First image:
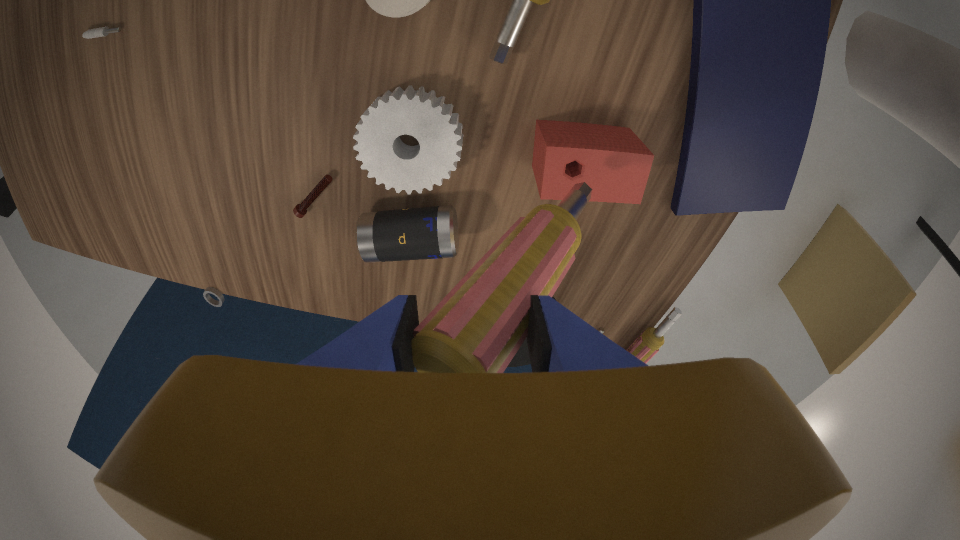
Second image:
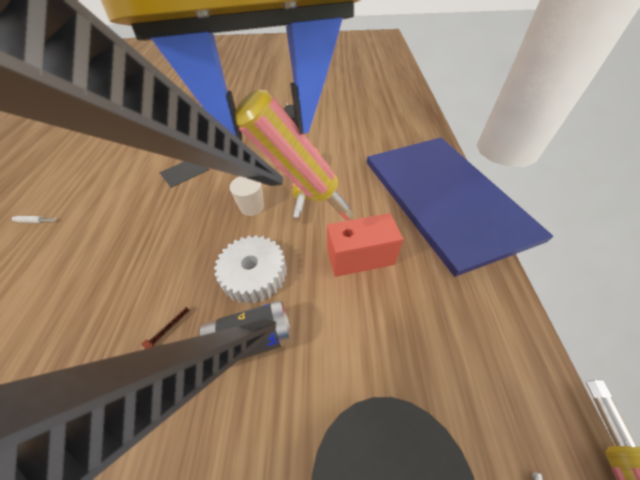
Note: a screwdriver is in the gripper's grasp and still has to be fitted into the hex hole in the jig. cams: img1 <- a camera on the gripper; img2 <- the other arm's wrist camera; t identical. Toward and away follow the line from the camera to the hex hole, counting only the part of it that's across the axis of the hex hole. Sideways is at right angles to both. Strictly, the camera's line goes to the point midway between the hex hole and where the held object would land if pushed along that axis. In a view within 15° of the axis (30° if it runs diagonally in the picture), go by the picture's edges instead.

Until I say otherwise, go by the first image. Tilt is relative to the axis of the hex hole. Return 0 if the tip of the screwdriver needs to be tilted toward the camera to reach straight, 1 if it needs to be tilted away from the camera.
0
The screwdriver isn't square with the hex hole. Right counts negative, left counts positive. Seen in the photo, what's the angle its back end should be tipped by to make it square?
-26°
